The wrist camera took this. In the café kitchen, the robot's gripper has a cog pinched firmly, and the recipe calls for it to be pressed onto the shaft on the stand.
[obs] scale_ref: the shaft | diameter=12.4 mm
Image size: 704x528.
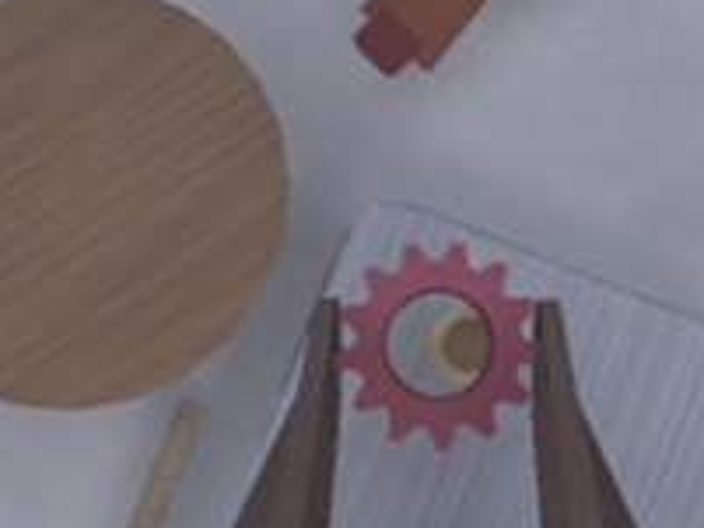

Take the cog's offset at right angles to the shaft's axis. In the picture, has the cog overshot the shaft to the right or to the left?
It has overshot to the left.
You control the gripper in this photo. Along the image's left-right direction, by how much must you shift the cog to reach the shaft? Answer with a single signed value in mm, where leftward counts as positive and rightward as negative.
-4.9 mm
